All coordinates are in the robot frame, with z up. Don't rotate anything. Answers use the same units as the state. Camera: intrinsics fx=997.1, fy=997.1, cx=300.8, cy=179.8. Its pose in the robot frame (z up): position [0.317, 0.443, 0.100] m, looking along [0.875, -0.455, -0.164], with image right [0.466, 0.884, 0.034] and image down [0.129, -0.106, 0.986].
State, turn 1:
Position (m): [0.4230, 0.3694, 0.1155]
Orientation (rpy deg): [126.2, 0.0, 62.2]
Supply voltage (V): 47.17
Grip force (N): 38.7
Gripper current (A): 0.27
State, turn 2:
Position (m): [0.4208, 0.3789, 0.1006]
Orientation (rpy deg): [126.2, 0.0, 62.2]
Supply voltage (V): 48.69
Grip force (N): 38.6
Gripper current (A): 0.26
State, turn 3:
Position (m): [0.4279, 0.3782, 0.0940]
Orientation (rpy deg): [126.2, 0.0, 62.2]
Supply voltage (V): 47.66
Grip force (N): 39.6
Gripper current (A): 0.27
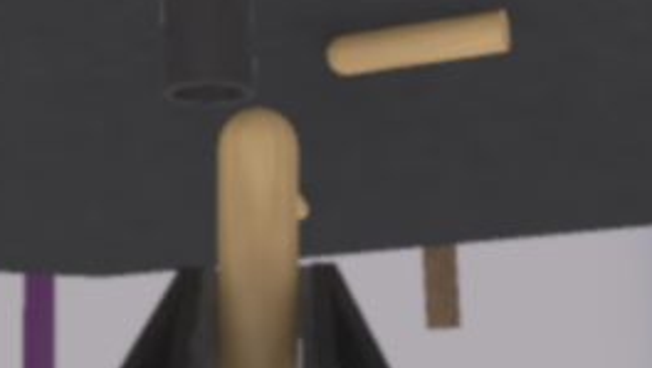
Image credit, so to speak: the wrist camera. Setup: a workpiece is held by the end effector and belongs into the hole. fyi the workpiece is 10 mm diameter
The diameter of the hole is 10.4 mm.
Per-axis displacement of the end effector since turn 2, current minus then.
[0.0071, -0.0007, -0.0066]
